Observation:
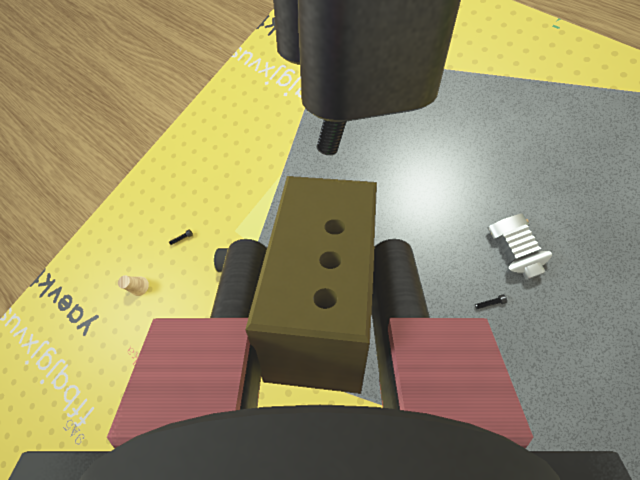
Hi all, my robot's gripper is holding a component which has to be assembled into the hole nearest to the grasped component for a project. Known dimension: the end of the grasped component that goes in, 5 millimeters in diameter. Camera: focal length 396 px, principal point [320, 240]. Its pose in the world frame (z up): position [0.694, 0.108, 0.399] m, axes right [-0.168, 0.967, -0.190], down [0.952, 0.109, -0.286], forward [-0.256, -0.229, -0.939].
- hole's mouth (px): [334, 226]
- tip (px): [326, 149]
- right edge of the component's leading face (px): [337, 151]
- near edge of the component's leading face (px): [326, 155]
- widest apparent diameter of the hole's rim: 21 px
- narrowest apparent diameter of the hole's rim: 15 px
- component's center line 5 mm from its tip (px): [332, 130]
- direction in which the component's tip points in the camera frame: [-0.22, 0.66, 0.72]
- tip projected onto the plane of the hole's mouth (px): [327, 222]
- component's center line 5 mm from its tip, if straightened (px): [326, 129]
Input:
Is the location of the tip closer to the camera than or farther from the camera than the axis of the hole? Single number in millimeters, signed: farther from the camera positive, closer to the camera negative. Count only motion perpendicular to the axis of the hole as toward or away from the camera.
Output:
2
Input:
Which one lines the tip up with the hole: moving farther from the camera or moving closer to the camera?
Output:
closer
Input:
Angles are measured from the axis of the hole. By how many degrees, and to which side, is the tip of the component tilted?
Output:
14° to the left
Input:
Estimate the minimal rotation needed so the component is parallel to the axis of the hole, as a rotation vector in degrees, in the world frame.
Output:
[12, 5, 5]
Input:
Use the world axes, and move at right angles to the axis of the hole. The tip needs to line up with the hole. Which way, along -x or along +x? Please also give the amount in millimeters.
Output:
1 mm +x
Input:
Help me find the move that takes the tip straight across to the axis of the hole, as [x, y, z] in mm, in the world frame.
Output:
[1.2, 2.3, 0.4]
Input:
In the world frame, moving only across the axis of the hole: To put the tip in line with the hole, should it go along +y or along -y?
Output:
+y
